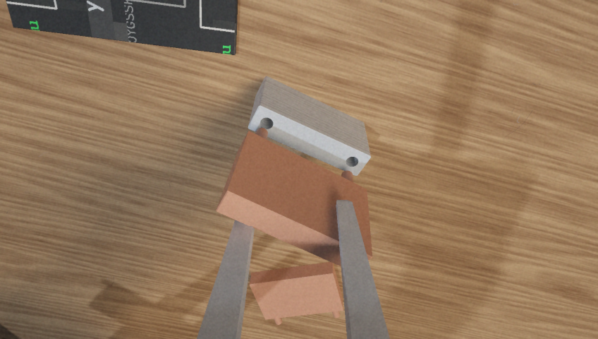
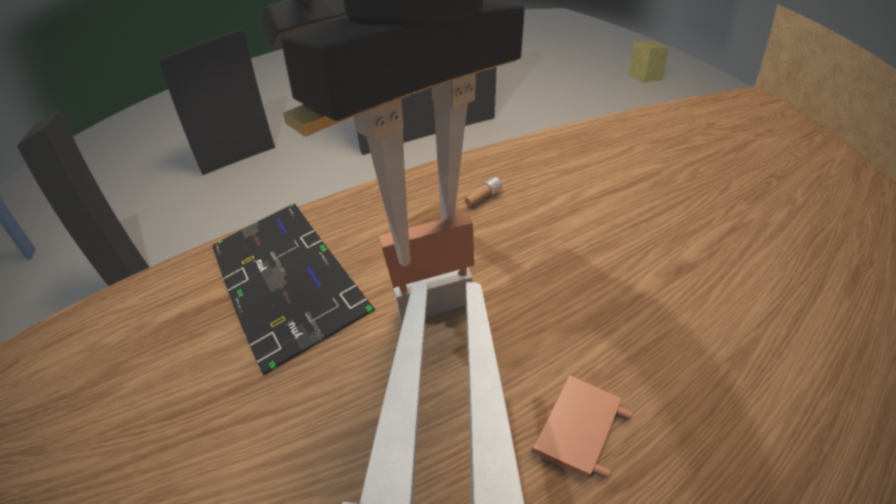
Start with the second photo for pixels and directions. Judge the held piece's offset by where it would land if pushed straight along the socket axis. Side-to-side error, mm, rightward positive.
1 mm
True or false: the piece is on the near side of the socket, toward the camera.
True
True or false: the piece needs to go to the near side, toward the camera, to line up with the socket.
False
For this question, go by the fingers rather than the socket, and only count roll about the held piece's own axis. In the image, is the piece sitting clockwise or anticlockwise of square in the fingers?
clockwise
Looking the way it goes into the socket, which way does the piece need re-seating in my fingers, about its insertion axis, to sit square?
Counterclockwise
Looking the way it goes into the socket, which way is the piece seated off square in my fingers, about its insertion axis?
Clockwise
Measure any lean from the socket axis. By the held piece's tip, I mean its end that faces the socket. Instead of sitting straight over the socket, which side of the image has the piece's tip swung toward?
Right
